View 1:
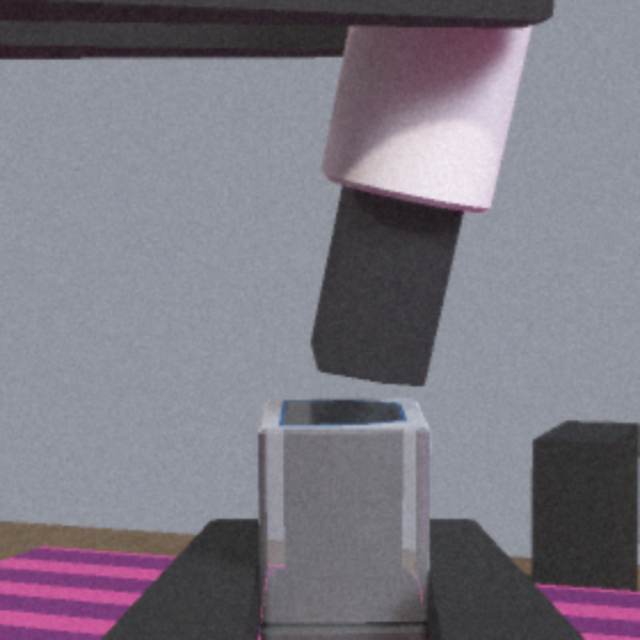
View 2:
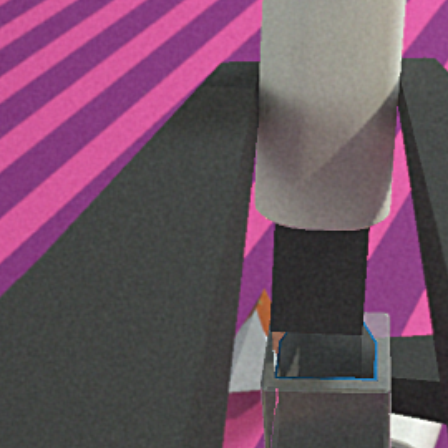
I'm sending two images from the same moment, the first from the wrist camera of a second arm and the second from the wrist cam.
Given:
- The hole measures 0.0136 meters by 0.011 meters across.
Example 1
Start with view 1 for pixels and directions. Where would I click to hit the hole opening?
(342, 412)

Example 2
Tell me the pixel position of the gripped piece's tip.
(365, 367)

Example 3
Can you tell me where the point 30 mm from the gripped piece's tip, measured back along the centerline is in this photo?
(433, 51)

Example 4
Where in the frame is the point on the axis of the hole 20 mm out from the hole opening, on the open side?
(341, 200)

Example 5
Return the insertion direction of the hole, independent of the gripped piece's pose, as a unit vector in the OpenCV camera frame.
[0.00, 0.99, 0.17]

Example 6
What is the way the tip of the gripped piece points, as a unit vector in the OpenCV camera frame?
[-0.20, 0.95, 0.23]

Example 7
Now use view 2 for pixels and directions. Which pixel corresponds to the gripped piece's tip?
(315, 314)

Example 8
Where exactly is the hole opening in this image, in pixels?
(327, 348)

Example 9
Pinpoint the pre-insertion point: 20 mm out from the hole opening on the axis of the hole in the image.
(324, 236)

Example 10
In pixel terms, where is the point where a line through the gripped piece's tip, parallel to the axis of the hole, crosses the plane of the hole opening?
(316, 336)

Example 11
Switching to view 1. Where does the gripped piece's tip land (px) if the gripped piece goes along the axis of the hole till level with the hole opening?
(365, 409)

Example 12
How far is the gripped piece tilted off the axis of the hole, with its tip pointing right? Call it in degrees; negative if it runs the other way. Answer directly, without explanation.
-12

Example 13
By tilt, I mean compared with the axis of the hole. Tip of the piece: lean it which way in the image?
Right

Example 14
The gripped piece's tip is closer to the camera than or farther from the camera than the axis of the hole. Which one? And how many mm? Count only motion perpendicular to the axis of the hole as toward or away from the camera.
Farther, 1.8 mm

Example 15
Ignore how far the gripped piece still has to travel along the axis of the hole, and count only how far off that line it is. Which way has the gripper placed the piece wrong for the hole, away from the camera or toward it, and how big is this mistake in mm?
Away from the camera, 1.8 mm.

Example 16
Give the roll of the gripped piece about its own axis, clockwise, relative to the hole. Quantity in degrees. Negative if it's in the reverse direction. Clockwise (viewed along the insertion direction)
-3

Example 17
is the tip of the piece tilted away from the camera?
yes

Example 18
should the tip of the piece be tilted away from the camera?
no

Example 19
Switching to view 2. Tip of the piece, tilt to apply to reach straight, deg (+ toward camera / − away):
-11°
